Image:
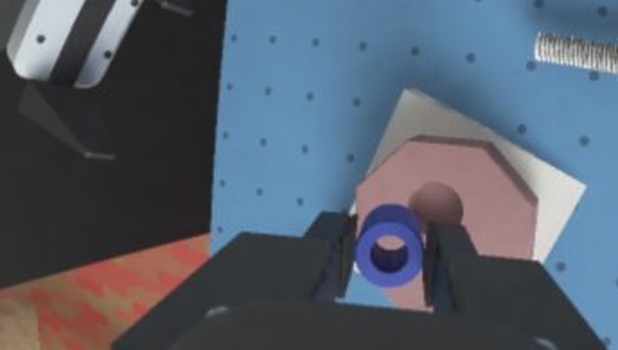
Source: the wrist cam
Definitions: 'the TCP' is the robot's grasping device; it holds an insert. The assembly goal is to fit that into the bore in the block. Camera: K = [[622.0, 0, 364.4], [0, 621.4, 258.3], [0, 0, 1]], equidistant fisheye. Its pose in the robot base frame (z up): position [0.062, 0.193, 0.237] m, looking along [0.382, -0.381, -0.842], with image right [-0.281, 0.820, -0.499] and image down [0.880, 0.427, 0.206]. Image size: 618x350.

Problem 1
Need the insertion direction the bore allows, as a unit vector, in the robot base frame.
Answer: [-0.02, -0.16, -0.99]

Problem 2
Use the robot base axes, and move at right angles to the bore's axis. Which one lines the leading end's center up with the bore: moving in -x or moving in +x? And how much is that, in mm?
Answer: -x, 1.2 mm

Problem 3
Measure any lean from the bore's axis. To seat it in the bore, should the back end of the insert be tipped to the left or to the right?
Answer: left

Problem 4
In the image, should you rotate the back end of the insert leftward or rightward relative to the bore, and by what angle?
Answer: Leftward, 18°

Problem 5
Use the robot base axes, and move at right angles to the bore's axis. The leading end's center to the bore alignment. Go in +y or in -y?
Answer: +y

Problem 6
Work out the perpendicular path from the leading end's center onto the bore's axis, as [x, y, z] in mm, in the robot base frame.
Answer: [-1.2, 4.5, -0.7]

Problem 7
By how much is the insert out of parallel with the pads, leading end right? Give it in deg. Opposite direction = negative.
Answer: 0

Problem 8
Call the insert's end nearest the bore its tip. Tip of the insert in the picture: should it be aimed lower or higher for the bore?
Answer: higher

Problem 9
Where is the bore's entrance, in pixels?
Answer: [435, 210]

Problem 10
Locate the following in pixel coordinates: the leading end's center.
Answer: [391, 233]

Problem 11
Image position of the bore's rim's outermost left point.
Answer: [407, 207]

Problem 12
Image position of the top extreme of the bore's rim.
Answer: [436, 181]

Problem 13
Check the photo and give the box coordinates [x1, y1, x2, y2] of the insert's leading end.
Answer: [361, 203, 422, 262]

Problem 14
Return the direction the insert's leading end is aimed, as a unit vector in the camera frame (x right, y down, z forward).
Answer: [0.06, -0.25, 0.97]

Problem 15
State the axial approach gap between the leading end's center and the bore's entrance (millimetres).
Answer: 41.4 mm

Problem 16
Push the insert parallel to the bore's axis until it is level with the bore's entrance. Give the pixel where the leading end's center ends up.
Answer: [424, 208]

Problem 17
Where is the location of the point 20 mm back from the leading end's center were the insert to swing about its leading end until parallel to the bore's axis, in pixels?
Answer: [371, 248]
